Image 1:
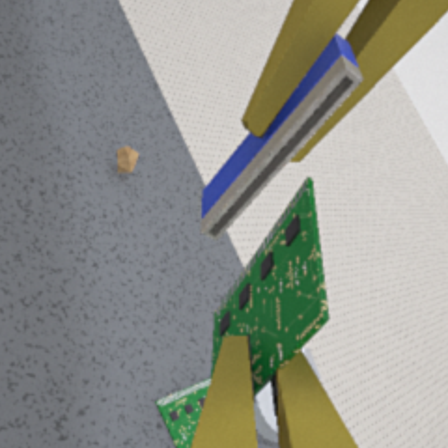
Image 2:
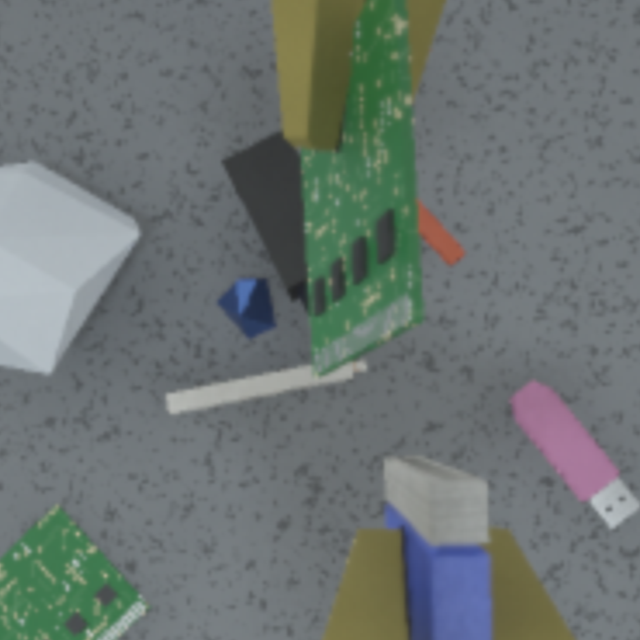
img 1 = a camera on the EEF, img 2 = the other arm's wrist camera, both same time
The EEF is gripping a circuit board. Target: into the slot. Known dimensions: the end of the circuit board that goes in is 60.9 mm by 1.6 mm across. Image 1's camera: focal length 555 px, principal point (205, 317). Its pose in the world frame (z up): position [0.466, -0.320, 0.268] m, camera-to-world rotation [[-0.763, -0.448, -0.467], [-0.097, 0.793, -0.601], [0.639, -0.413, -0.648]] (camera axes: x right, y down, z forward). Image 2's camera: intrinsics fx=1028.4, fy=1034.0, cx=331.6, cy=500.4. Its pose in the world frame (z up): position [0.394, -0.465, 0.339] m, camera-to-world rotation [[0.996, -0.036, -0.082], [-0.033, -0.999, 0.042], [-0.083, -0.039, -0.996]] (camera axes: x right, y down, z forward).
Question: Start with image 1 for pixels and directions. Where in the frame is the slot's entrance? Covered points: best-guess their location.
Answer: (272, 165)
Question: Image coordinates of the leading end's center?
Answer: (256, 254)
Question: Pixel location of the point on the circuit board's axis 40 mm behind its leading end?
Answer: (258, 366)
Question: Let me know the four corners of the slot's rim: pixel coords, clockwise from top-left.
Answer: (345, 75), (354, 81), (215, 236), (207, 232)
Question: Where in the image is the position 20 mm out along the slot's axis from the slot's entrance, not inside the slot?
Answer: (277, 207)
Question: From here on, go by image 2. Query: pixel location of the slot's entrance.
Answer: (423, 465)
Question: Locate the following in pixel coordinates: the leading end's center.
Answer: (358, 355)
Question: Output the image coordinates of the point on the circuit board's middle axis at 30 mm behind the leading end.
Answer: (348, 163)
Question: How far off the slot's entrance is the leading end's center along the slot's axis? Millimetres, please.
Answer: 17 mm
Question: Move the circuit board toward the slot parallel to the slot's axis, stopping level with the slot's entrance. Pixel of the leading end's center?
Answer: (362, 462)
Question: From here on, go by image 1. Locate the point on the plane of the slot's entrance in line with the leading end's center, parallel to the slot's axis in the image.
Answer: (254, 219)
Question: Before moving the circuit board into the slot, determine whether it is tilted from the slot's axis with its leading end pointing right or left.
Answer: right
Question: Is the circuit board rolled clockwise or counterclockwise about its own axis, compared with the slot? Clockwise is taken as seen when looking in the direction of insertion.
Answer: counterclockwise
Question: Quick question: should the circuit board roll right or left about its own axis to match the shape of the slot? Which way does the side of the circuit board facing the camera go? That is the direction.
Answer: right
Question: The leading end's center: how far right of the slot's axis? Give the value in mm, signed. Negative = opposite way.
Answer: -7
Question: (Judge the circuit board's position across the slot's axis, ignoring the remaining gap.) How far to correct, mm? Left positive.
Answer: -7 mm
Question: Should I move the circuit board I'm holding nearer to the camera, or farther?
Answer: I should move it nearer.
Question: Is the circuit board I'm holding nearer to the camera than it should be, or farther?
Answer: It's farther than it should be.
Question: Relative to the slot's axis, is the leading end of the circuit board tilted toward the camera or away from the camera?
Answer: toward
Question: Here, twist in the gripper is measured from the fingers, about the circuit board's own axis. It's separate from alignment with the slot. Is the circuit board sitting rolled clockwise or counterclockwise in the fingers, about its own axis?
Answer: clockwise
